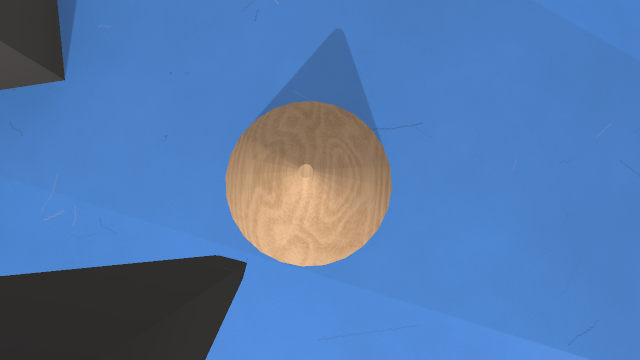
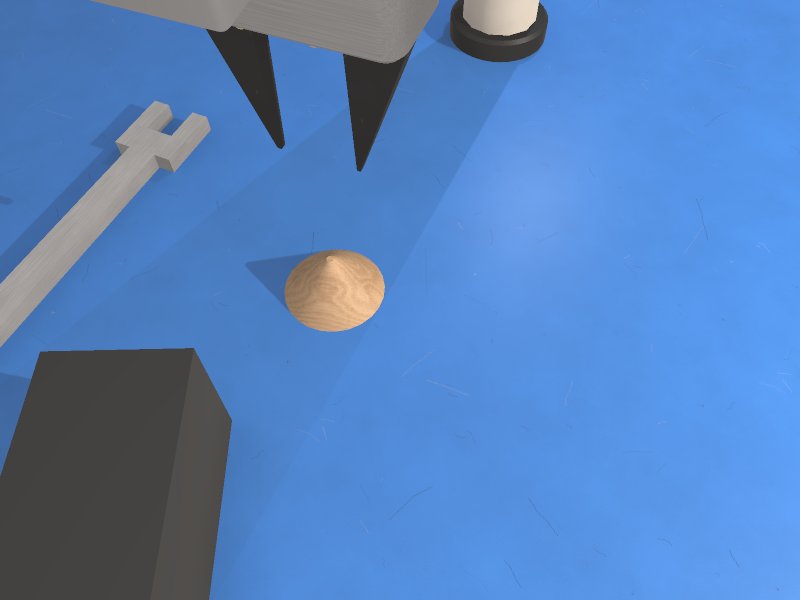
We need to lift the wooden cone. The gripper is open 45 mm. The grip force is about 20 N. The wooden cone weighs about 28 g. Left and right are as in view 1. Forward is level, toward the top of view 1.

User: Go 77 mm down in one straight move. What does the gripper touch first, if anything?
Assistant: Nothing
